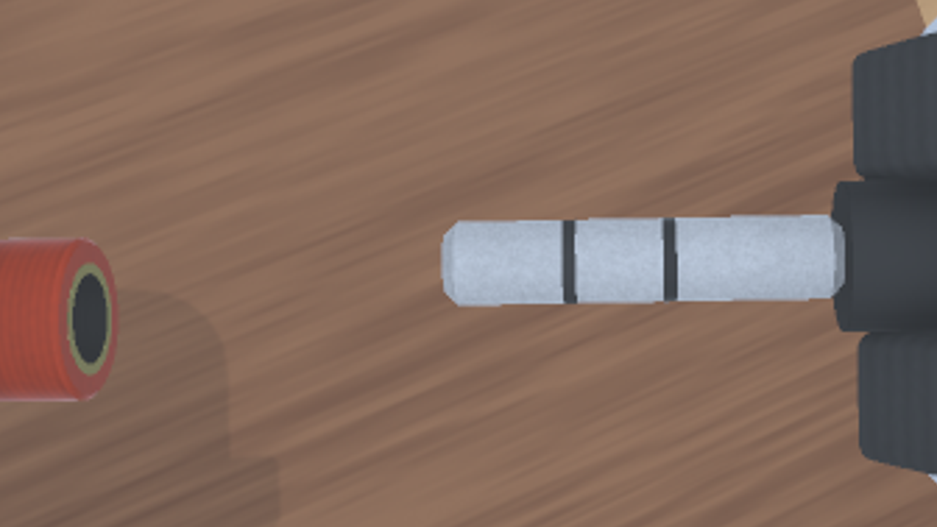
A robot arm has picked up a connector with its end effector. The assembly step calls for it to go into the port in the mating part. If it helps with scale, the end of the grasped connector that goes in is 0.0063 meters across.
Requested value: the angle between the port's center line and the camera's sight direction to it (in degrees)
68.4

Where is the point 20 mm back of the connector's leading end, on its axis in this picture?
[708, 259]

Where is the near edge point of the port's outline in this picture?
[71, 320]

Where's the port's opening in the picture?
[90, 318]

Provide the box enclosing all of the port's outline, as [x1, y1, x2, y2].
[72, 273, 107, 364]

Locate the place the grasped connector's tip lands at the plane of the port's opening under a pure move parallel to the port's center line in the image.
[88, 270]

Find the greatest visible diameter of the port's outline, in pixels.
90

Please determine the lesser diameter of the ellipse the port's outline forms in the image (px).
35

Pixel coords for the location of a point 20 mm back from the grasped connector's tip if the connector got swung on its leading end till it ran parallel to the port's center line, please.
[708, 259]

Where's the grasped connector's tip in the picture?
[445, 263]

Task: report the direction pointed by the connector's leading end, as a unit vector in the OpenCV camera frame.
[-1.00, 0.02, 0.02]

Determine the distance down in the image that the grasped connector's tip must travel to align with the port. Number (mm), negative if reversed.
4

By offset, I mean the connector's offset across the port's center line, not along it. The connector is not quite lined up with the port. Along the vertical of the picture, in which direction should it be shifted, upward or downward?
Downward

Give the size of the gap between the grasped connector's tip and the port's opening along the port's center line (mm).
27
